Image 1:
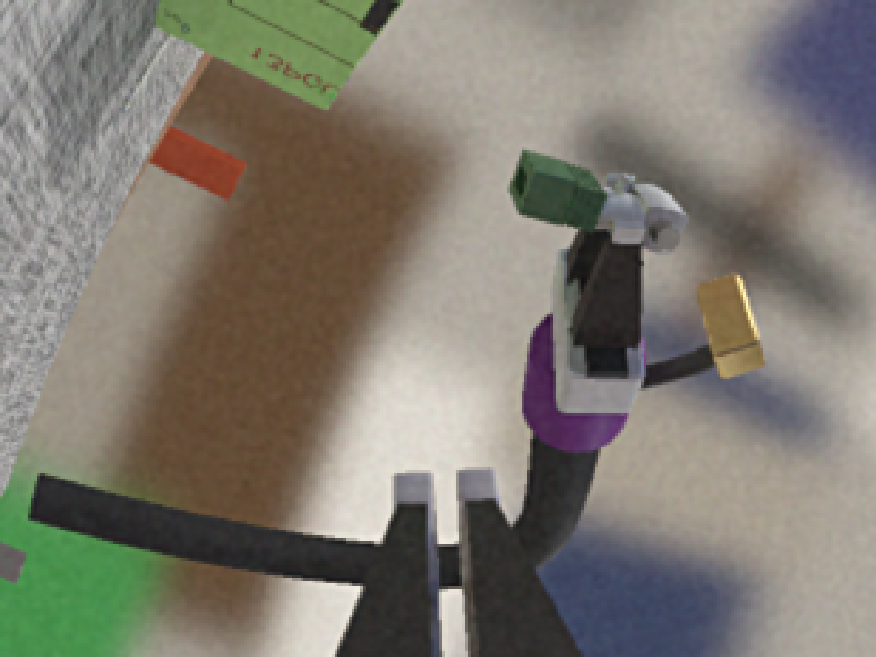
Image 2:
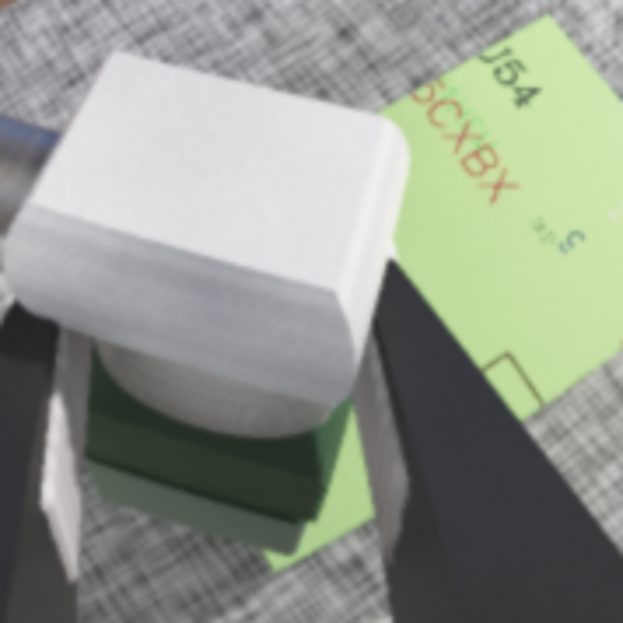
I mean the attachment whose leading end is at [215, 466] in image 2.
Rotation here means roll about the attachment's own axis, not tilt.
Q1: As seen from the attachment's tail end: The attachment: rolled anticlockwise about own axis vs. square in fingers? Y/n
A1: No
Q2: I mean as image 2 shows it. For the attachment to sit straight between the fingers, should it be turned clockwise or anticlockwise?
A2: Anticlockwise
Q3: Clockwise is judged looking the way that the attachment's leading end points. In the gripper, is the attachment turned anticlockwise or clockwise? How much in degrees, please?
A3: Clockwise, 21°
